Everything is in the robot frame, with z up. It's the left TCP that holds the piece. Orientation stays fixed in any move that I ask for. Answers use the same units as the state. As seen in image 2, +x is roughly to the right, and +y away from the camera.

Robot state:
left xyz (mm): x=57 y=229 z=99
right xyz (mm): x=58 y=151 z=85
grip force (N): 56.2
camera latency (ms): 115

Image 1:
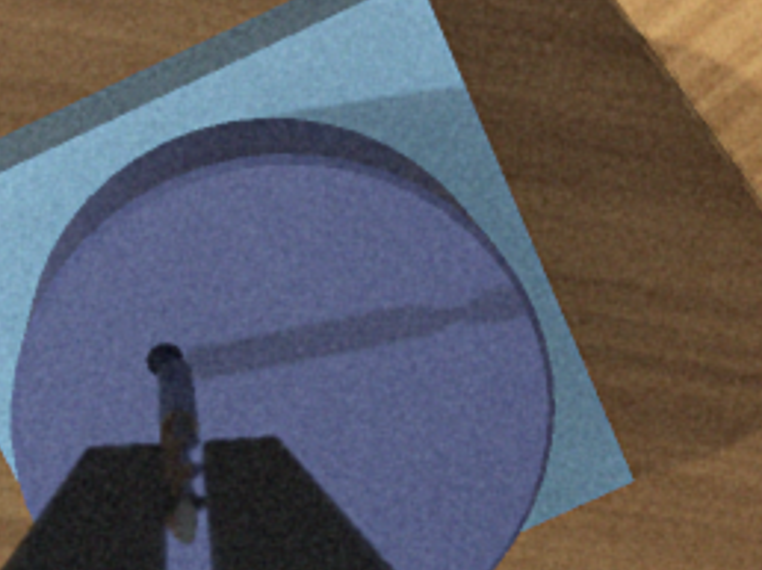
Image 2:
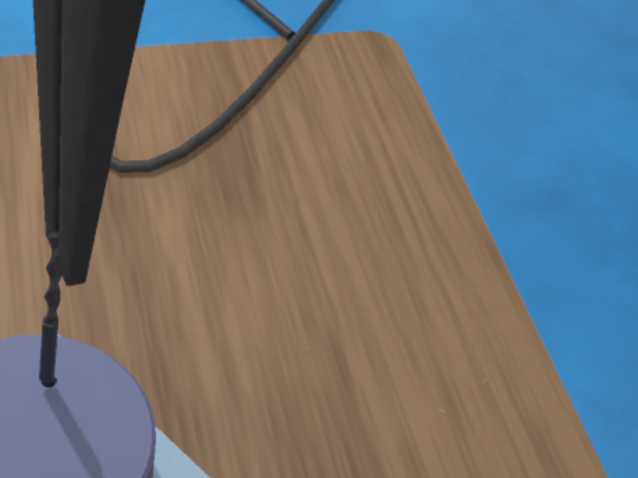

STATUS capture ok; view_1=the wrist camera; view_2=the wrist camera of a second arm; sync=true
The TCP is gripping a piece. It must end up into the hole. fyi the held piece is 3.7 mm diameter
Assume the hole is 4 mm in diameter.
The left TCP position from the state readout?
x=57 y=229 z=99
